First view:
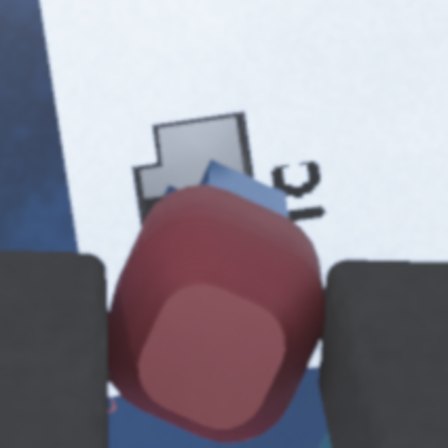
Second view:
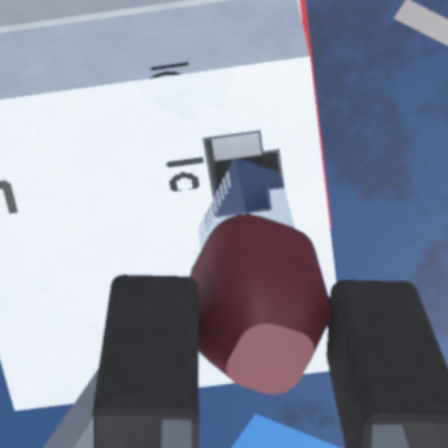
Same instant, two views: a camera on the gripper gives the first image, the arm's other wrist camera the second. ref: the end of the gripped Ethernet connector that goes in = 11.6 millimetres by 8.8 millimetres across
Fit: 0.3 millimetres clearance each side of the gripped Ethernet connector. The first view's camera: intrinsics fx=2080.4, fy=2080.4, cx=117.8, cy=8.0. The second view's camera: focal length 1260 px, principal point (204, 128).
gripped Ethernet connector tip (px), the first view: (218, 239)
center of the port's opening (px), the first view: (209, 192)
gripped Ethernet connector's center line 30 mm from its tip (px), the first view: (212, 345)
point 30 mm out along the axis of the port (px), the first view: (227, 278)
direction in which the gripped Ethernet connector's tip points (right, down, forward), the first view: [0.06, -0.12, 0.99]
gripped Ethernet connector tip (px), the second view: (238, 200)
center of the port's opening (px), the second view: (237, 174)
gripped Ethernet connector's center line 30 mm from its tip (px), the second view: (267, 343)
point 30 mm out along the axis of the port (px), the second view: (249, 306)
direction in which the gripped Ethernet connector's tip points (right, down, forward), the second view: [-0.08, -0.47, 0.88]
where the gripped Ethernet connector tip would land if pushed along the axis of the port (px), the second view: (235, 162)
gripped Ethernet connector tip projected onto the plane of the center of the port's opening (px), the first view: (213, 214)
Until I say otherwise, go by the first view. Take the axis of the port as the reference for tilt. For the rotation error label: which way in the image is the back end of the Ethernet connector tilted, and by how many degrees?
Left, 3°
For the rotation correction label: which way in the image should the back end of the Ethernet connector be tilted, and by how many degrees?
Right, 3°
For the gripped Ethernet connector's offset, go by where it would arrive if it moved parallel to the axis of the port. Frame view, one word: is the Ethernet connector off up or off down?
down
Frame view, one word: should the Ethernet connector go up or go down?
up
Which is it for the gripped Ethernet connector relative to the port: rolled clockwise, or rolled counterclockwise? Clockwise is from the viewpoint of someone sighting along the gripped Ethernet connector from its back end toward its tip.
clockwise
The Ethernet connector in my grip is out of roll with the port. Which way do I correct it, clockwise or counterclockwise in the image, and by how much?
Counterclockwise, by 33°.
